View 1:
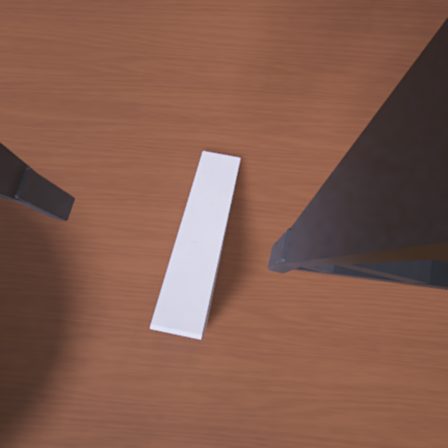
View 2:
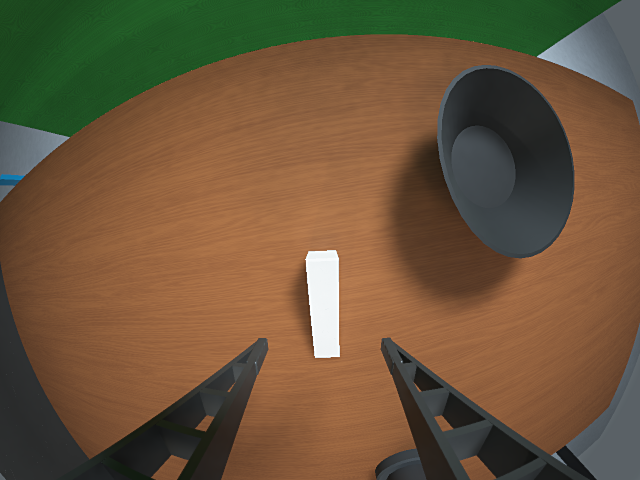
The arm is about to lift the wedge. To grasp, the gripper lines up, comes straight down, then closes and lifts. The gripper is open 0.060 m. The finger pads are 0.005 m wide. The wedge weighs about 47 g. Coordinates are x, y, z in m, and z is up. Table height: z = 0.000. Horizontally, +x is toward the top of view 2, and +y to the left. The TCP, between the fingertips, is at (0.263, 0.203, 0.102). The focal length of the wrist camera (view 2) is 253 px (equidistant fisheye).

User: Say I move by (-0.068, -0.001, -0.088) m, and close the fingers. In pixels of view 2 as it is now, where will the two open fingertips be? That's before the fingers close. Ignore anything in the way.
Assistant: (293, 361) and (356, 361)

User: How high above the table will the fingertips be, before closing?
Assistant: 0.014 m

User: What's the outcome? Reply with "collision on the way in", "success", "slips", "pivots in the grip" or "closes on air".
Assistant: closes on air

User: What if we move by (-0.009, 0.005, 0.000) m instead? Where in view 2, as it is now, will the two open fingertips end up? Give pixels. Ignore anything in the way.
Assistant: (260, 357) and (370, 358)

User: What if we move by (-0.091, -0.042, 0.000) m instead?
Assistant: (340, 449) and (421, 440)

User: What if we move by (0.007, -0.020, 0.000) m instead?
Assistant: (305, 334) and (417, 330)

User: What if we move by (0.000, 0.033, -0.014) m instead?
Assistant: (220, 328) and (318, 333)
